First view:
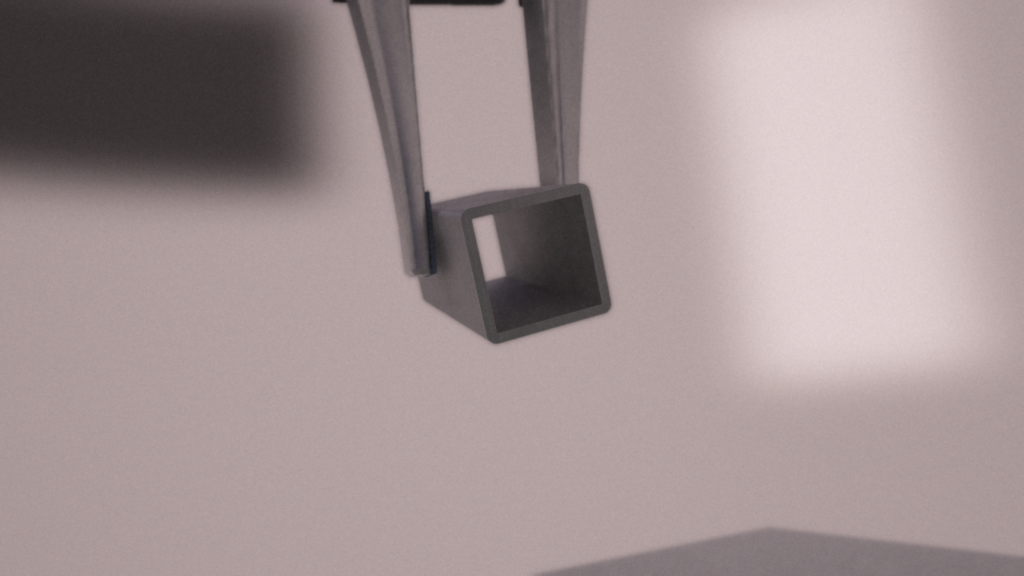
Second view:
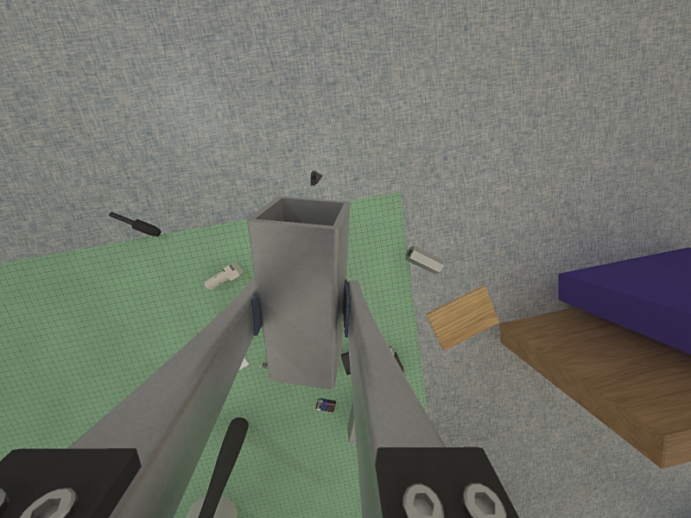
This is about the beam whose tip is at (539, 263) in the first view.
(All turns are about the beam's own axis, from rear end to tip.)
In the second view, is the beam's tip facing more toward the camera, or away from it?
away

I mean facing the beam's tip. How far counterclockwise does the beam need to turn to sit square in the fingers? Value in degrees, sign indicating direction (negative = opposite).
-10

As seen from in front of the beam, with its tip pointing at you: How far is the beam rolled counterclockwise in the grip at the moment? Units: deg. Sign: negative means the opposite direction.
+10

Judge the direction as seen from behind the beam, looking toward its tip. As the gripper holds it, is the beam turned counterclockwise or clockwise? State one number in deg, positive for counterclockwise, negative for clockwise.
-10
